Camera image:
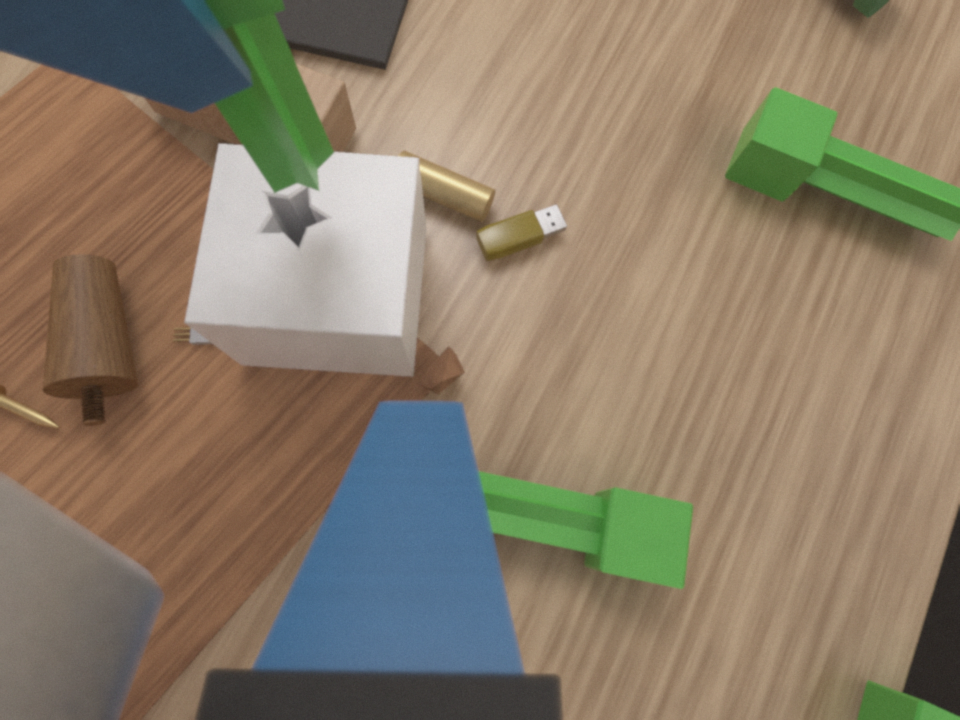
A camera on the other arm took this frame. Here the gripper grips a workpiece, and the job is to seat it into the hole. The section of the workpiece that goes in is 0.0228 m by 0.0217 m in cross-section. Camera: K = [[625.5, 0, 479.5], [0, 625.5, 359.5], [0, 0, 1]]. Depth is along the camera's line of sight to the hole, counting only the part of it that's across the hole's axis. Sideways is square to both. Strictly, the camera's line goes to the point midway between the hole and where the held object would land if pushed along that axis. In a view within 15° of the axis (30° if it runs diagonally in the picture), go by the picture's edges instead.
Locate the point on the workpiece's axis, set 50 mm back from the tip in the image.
[234, 49]

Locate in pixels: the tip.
[298, 164]

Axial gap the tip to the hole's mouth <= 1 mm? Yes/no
No

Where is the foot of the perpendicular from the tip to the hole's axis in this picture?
[267, 169]

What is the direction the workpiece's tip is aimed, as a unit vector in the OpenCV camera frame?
[0.02, 0.25, 0.97]

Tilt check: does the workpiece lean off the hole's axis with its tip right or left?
Right

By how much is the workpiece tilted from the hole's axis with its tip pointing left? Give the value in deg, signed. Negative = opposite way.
-3

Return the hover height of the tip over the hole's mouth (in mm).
29.6 mm

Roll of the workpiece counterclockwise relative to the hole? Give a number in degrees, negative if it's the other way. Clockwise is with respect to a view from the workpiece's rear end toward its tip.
+24

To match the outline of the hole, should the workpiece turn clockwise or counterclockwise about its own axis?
Clockwise

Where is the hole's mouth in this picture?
[291, 214]

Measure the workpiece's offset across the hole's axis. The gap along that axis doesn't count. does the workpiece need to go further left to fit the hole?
yes

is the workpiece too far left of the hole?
no
